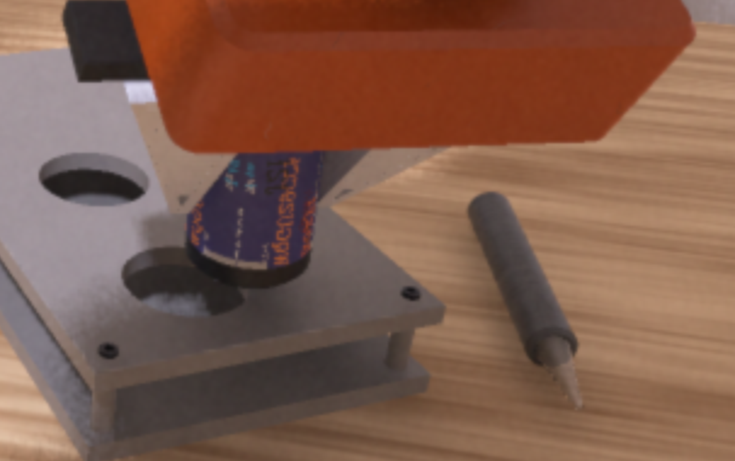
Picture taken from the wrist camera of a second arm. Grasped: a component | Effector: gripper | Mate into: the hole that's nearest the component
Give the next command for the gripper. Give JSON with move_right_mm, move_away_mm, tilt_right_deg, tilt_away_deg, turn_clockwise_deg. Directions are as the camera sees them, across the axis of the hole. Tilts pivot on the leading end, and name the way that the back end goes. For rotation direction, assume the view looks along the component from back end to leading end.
{"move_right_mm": -12.8, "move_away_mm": -3.6, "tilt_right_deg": 2, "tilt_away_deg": 4, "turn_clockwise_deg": 0}
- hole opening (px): (184, 280)
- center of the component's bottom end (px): (246, 257)
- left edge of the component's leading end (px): (193, 250)
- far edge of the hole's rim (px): (190, 247)
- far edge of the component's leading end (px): (249, 228)
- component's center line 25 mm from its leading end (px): (255, 163)
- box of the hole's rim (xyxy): [121, 246, 248, 316]
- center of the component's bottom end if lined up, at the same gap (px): (187, 256)
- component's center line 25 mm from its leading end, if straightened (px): (260, 160)
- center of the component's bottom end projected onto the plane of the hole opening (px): (242, 280)
